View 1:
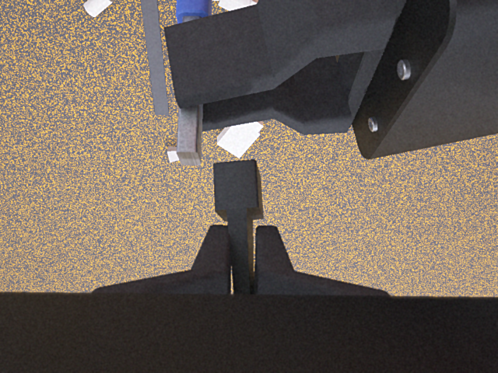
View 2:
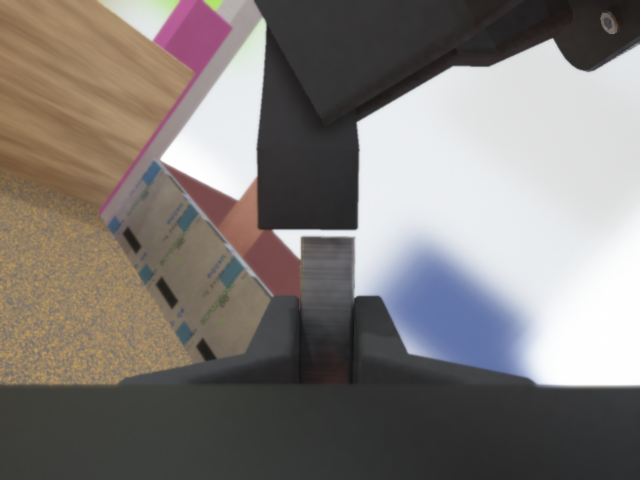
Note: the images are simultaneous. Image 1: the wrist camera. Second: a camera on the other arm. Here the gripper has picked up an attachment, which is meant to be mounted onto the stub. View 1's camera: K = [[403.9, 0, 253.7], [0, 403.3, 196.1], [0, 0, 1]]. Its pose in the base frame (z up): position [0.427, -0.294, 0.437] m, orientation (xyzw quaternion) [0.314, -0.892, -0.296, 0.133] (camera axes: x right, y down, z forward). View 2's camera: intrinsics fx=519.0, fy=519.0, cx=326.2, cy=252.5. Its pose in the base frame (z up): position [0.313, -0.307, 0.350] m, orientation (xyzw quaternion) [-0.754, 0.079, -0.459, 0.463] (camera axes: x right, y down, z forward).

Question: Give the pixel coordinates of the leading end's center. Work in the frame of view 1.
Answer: x=238, y=170
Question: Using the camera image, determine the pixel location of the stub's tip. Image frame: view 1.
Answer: x=189, y=159
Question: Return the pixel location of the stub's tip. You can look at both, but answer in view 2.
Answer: x=328, y=236
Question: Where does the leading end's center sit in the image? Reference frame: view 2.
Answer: x=307, y=227
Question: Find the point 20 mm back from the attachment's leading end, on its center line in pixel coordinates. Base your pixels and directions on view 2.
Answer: x=308, y=115
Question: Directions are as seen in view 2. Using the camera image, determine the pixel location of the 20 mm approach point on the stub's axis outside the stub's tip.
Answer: x=330, y=140
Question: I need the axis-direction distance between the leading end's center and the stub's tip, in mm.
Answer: 2.5 mm
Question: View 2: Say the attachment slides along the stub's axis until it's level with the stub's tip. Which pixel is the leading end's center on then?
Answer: x=307, y=240
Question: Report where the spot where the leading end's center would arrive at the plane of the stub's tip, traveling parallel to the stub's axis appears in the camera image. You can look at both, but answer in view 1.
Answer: x=238, y=162
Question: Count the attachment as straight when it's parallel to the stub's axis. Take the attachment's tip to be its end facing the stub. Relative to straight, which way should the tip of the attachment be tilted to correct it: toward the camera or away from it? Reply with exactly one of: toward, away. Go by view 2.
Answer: toward
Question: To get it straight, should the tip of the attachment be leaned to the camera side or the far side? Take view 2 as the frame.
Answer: Lean it 3° to the camera side.
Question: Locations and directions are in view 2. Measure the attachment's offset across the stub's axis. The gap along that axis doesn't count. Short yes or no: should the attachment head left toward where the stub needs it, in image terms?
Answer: No
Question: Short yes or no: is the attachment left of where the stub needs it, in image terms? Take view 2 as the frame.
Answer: Yes
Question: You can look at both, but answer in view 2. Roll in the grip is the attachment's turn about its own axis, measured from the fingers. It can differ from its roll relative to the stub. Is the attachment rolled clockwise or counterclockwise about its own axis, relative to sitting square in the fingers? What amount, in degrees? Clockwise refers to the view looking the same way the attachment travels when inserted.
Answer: Counterclockwise, 7°
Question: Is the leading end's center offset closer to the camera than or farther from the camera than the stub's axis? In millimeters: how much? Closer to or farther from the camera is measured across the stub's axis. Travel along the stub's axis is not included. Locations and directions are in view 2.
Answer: Closer, 14.0 mm
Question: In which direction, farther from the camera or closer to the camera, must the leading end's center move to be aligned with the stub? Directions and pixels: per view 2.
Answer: Farther
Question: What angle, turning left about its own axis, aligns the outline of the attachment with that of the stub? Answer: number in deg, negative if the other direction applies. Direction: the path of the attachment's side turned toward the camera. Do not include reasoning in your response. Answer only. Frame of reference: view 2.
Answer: 7
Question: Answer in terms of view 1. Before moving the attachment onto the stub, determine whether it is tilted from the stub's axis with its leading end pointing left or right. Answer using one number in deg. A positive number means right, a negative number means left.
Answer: -3
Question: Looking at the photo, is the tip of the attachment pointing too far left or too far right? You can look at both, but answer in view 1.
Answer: It's pointing too far left.
